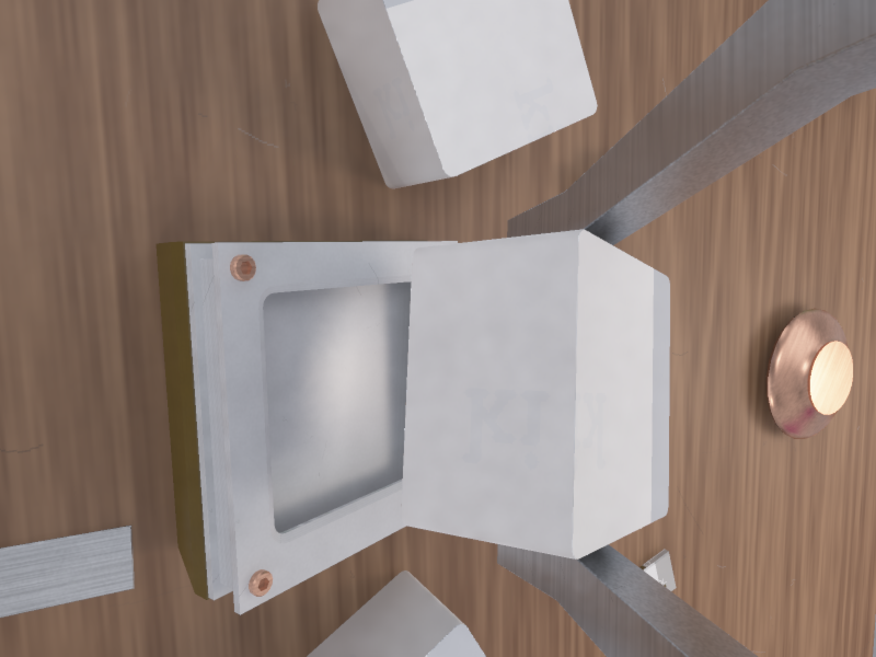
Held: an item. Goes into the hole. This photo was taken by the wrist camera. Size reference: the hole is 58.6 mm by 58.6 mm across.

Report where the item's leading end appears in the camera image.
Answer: (479, 386)
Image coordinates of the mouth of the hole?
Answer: (360, 395)
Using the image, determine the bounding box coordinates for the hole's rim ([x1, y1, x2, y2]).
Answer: [265, 280, 430, 539]
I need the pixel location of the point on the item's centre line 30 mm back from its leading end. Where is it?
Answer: (599, 391)
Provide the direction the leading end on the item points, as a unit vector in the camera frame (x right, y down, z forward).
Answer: [-0.82, 0.02, 0.57]
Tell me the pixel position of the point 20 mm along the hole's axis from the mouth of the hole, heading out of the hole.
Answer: (417, 405)
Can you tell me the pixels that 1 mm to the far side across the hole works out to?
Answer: 2.6
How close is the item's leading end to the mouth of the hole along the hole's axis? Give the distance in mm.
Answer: 34.9 mm
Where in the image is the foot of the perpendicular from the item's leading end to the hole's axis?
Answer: (466, 414)
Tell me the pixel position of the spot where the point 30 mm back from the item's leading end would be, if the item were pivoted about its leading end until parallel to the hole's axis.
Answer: (596, 403)
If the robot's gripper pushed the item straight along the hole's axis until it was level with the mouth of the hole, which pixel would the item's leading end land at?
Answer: (374, 371)
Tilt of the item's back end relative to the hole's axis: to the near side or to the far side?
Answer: far side
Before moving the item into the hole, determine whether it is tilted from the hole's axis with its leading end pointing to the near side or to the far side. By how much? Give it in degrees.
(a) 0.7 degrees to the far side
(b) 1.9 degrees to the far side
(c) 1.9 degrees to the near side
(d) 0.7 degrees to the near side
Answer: c
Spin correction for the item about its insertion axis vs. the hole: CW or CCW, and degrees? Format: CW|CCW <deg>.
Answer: CCW 11.8
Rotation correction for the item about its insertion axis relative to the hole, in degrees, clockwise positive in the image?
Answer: -11.8
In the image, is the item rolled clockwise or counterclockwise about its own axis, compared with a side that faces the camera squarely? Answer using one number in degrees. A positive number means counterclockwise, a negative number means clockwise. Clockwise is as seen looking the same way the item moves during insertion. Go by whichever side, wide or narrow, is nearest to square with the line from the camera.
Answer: 0.0
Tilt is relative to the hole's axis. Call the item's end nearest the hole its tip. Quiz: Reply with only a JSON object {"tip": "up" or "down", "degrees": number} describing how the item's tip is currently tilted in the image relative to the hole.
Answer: {"tip": "down", "degrees": 5.0}
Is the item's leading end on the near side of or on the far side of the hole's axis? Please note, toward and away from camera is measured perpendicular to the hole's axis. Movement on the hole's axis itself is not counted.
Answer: far side
